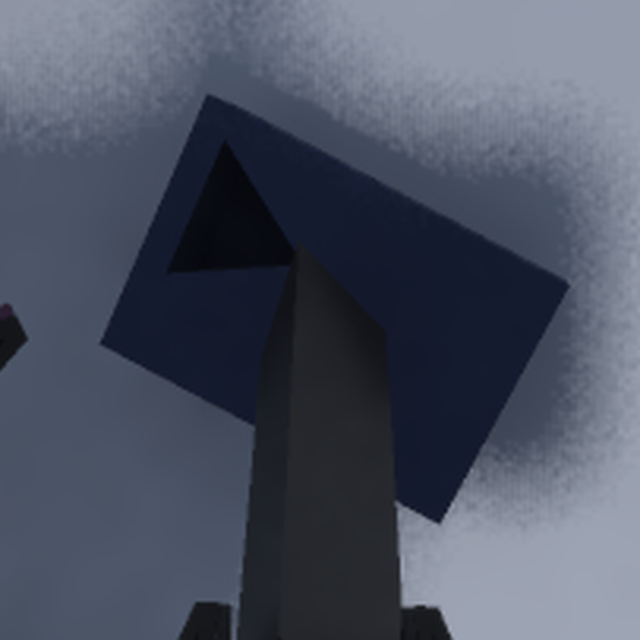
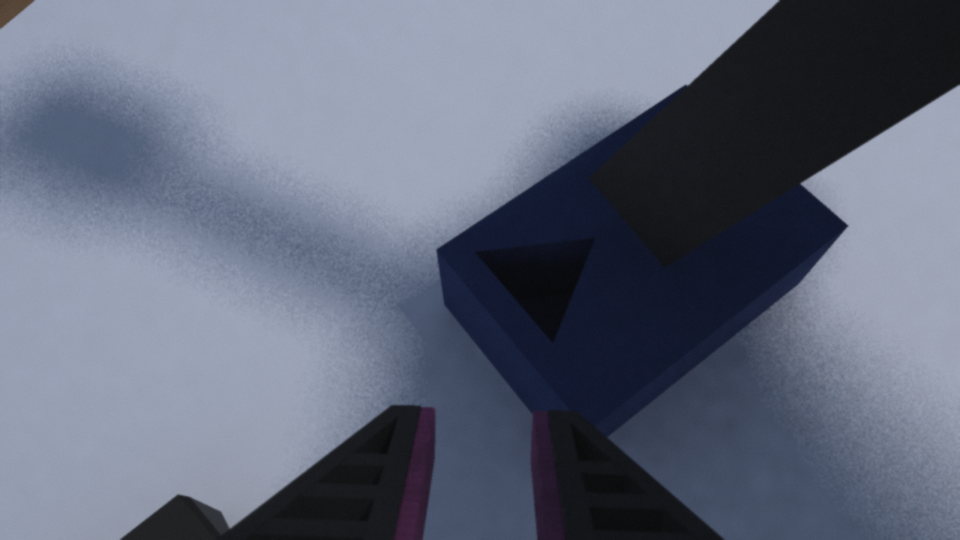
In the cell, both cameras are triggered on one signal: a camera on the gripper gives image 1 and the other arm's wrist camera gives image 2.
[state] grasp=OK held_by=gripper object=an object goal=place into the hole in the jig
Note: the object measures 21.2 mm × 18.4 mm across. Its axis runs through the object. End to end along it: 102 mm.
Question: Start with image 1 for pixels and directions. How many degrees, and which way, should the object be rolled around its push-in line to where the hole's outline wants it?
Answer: 7° clockwise.

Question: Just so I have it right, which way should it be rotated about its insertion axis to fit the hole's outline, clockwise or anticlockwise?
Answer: Clockwise

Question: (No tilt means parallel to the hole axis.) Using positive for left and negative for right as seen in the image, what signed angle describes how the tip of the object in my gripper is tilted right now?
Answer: 7°

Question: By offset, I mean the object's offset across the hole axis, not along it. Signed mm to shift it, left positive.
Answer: 16 mm

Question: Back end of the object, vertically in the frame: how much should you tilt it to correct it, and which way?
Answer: 22°, up

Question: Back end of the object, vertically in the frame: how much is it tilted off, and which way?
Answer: 22°, down

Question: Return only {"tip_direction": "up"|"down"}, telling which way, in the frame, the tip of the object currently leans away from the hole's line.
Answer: {"tip_direction": "up"}

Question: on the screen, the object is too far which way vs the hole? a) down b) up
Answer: a
